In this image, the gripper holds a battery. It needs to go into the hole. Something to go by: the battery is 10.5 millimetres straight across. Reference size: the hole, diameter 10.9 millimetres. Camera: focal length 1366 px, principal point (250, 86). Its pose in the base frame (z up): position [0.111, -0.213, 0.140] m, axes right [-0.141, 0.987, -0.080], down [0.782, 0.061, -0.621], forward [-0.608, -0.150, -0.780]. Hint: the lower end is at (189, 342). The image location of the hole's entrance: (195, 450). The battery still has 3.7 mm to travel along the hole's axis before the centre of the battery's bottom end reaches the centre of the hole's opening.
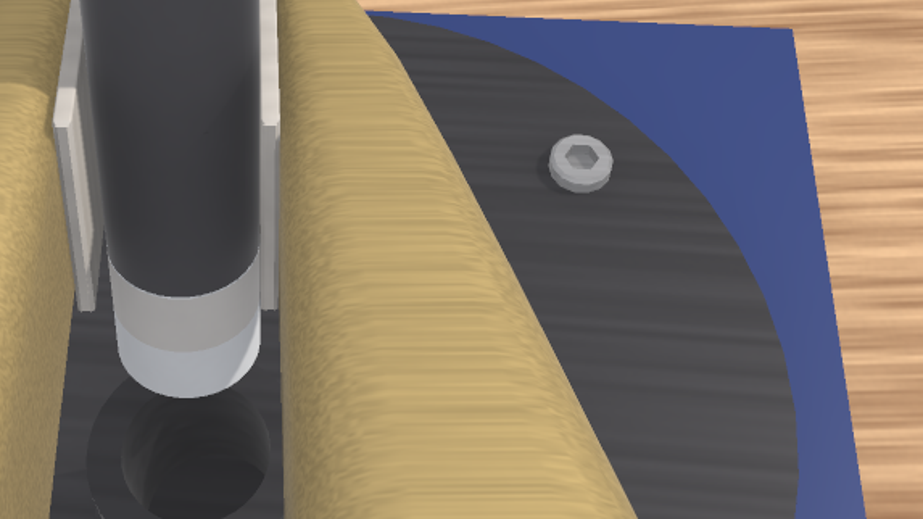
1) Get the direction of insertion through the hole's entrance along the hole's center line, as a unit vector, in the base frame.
[0.00, 0.00, -1.00]
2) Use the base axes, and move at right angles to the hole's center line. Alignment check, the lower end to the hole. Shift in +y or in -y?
+y
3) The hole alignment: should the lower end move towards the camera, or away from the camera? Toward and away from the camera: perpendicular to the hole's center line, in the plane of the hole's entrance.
Towards
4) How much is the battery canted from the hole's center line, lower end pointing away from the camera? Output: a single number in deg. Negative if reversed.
-9
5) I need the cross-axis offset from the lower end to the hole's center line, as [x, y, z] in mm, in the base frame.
[6.7, 1.2, 0.0]
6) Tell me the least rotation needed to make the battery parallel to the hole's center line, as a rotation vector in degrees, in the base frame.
[3, 11, 0]
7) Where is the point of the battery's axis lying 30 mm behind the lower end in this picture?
(171, 23)
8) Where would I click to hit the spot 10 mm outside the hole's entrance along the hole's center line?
(179, 389)
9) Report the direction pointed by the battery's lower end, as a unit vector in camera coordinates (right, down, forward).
[0.01, 0.75, 0.66]
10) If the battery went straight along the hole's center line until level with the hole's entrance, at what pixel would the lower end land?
(194, 365)
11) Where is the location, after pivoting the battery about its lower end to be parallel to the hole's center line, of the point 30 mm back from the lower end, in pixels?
(128, 91)
